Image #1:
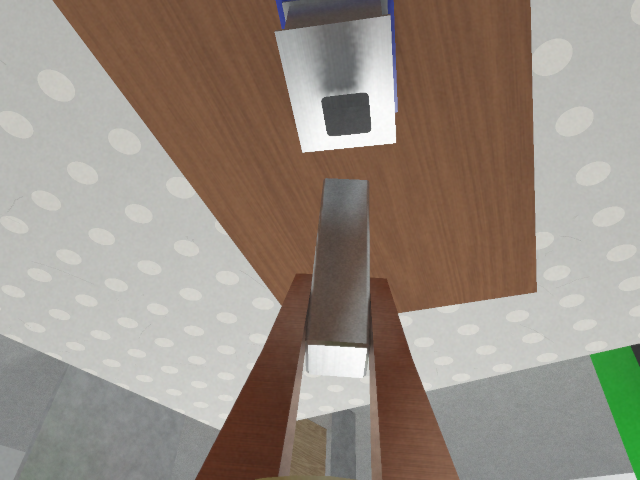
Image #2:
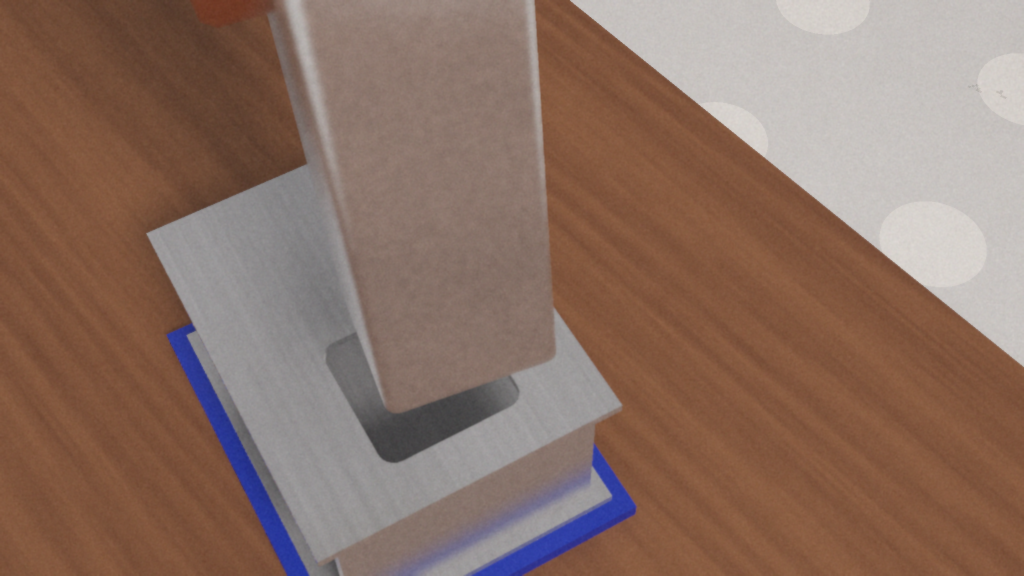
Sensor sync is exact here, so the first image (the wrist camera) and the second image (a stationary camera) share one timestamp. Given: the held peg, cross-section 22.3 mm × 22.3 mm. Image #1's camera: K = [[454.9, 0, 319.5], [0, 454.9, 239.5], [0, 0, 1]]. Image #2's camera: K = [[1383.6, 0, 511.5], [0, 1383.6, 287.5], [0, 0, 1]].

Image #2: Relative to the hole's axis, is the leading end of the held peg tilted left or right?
right
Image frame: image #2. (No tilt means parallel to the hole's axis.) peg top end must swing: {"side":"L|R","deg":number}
{"side":"R","deg":2.4}
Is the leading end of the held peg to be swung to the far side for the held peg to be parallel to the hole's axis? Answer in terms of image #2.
yes
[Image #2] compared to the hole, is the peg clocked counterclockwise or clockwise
clockwise
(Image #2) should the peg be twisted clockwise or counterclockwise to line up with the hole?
counterclockwise
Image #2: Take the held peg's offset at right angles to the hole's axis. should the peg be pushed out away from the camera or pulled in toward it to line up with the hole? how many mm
pushed out away from the camera, 18.0 mm
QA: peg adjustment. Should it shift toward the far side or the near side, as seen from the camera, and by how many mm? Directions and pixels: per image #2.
Far side, 18.0 mm
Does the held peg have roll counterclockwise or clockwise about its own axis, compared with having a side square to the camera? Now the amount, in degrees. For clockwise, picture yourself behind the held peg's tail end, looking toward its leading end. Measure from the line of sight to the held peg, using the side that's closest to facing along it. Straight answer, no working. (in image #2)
10.9 degrees counterclockwise
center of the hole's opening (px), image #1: [347, 115]
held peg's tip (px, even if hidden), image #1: [345, 195]
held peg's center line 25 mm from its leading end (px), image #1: [343, 230]
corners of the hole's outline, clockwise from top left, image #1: [320, 97], [368, 91], [372, 132], [327, 137]
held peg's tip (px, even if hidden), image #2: [447, 323]
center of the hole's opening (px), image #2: [420, 373]
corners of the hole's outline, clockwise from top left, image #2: [317, 349], [452, 286], [526, 398], [386, 469]
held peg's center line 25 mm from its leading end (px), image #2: [425, 196]
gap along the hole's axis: 42.3 mm
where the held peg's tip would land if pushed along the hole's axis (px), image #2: [460, 471]
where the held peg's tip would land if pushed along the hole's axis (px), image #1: [346, 144]
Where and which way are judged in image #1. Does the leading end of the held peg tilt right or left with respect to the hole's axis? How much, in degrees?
1.5 degrees right
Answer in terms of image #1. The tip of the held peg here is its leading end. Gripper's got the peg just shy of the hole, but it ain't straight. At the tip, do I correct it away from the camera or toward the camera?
Toward
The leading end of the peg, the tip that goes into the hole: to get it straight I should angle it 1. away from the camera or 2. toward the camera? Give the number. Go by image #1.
2
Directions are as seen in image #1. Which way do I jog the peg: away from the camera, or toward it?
toward
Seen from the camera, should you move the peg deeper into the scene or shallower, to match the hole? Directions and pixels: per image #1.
Shallower
